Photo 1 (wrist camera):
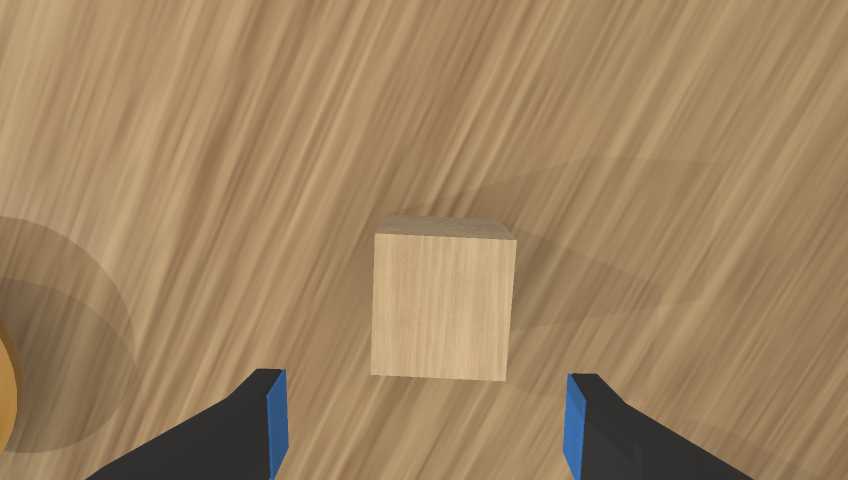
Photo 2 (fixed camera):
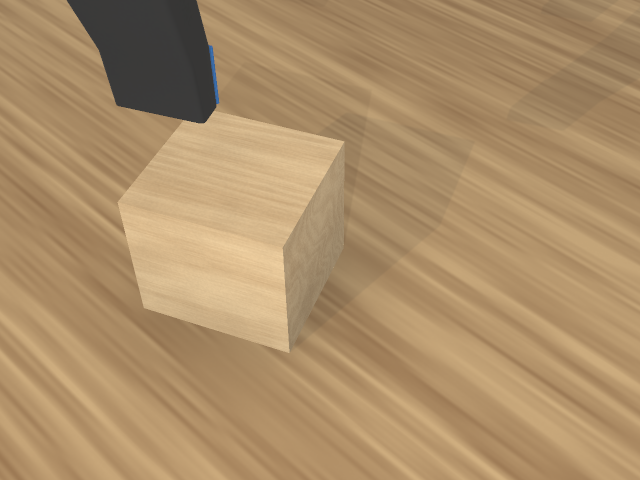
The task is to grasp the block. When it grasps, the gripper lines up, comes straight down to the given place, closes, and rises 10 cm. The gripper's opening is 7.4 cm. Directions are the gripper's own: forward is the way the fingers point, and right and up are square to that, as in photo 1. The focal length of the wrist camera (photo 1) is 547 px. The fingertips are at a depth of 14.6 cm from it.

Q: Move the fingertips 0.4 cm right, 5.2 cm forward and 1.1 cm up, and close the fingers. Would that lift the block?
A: No.
